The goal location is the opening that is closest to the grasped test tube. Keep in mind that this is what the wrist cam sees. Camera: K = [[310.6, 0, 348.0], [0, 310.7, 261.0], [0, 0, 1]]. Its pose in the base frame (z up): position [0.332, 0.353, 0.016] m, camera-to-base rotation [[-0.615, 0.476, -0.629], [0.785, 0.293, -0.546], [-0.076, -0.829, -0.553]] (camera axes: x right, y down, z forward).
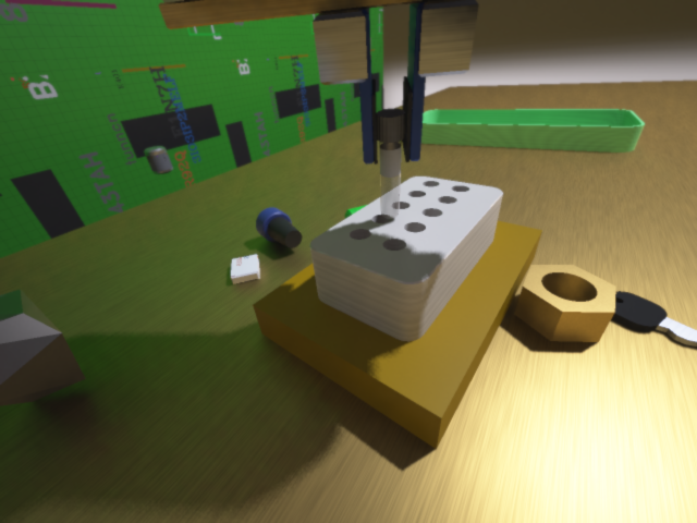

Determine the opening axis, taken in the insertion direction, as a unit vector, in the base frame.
[0.00, 0.00, -1.00]

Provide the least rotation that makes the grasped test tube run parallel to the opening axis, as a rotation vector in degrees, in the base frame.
[5, -7, 0]

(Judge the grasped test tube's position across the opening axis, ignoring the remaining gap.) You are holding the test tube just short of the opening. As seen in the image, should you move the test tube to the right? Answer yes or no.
No

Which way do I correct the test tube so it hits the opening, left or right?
left

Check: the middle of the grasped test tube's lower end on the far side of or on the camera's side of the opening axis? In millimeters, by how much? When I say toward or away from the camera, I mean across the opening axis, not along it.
0 mm

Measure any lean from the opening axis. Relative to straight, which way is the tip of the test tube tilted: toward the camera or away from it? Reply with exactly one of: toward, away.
away

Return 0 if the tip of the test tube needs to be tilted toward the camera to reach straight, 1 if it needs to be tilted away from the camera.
0

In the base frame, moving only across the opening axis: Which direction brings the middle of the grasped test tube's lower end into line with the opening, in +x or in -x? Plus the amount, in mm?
2 mm +x

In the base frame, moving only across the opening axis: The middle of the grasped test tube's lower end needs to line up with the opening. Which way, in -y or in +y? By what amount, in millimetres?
3 mm -y

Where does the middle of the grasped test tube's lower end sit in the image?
[390, 217]

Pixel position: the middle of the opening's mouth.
[381, 218]

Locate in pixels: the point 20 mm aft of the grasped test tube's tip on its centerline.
[390, 175]

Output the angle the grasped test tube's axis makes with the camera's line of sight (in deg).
55.6

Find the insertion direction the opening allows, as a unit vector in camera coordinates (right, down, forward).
[0.08, 0.83, 0.55]

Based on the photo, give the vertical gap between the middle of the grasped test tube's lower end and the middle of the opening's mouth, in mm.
0

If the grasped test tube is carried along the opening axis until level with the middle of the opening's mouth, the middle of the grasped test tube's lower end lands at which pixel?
[390, 218]
